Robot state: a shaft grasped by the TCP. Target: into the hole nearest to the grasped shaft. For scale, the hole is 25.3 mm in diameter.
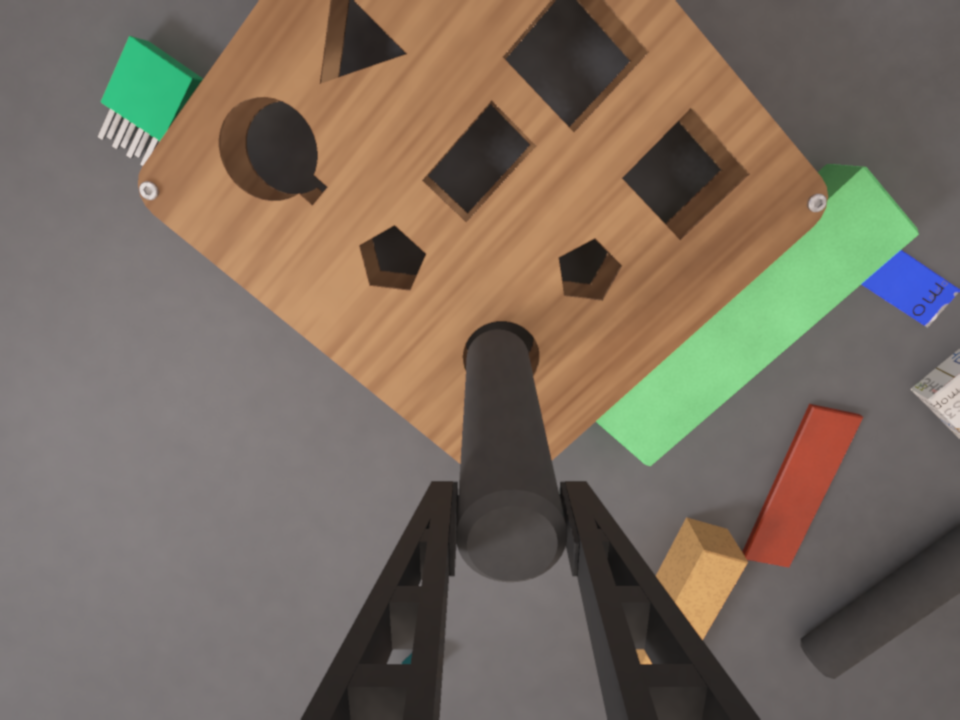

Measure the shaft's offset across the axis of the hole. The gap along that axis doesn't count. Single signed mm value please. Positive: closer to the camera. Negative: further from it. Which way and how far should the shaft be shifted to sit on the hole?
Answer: -1.3

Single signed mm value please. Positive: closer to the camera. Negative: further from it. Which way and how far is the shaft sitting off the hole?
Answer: 1.3

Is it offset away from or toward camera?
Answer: Toward

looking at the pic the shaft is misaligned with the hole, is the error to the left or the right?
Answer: to the left

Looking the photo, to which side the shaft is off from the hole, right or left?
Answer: Left
